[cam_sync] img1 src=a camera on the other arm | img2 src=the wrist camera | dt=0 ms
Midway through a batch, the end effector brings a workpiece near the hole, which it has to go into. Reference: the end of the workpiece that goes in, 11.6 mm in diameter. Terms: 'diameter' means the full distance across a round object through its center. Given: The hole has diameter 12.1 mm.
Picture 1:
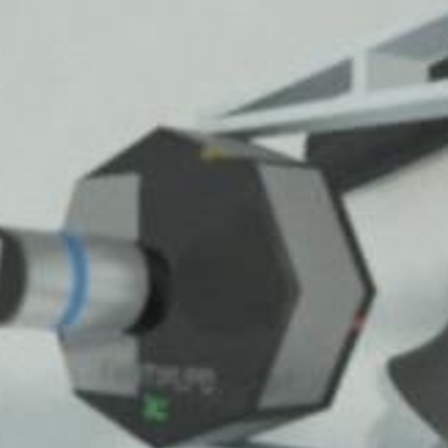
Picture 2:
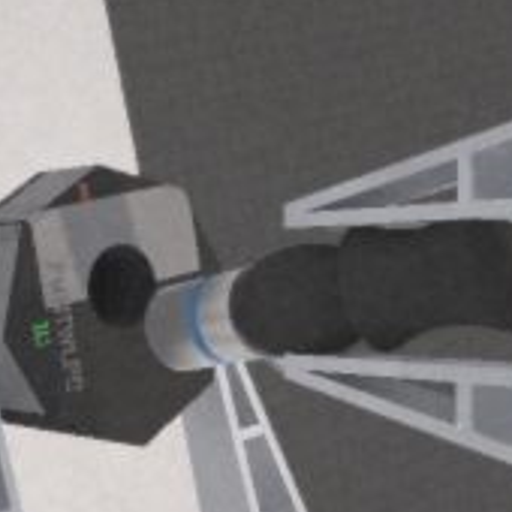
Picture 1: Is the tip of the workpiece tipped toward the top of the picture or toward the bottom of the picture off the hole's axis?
Down
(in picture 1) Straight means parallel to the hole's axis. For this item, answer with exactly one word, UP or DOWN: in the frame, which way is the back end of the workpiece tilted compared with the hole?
UP
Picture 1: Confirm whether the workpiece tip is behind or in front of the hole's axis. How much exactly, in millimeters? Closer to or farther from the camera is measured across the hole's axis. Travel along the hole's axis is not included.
In front, 5.8 mm
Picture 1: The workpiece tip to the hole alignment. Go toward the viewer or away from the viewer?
Away
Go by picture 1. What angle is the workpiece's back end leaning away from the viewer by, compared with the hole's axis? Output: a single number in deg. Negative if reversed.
9
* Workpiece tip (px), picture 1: (116, 284)
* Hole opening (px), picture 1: (135, 288)
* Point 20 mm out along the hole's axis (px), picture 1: (19, 287)
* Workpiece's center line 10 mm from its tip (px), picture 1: (47, 279)
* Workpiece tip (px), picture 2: (176, 328)
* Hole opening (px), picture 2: (122, 287)
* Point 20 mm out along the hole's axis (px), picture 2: (220, 287)
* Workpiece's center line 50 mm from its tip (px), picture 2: (501, 262)
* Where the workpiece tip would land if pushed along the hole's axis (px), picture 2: (131, 326)
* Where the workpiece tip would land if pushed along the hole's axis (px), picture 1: (171, 285)
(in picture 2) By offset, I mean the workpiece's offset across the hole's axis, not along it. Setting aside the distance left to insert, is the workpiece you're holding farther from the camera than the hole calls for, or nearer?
Farther
